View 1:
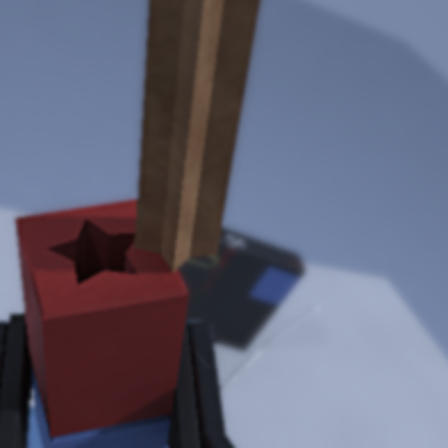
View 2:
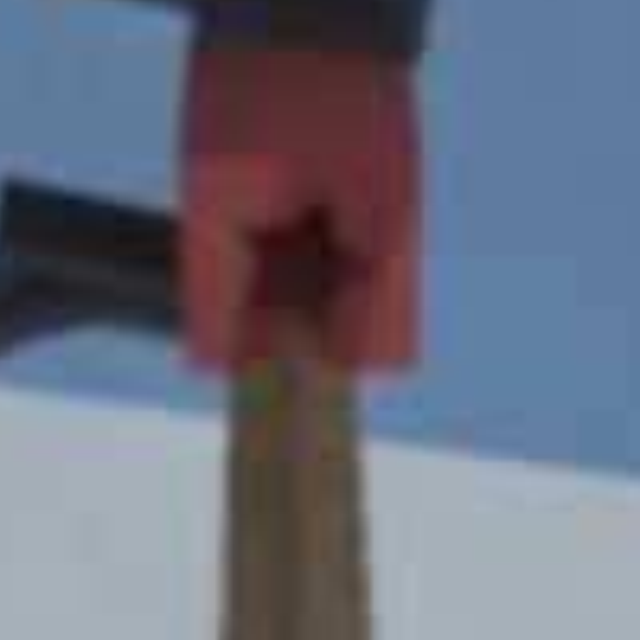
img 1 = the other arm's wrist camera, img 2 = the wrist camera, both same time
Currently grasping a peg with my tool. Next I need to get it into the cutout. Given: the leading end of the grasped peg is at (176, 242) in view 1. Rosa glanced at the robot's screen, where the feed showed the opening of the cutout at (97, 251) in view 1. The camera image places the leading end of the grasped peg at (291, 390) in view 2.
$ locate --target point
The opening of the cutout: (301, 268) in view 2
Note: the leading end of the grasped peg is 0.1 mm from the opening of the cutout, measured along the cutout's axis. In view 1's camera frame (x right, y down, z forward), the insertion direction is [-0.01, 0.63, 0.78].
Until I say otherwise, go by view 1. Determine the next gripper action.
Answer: Roll the peg 14 degrees clockwise, as seen from its back end. Shift the peg 8 mm left and 2 mm closer to the camera. Then slide it straight in.

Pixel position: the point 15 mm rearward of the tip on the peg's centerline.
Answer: (191, 112)

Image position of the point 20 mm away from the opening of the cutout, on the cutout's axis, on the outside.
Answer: (99, 66)

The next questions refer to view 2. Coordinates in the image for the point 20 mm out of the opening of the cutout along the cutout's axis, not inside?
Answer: (303, 415)

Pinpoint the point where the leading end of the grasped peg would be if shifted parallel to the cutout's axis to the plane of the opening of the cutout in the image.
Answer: (291, 389)

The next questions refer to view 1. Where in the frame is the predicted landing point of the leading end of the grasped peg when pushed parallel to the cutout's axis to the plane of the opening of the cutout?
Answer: (176, 243)
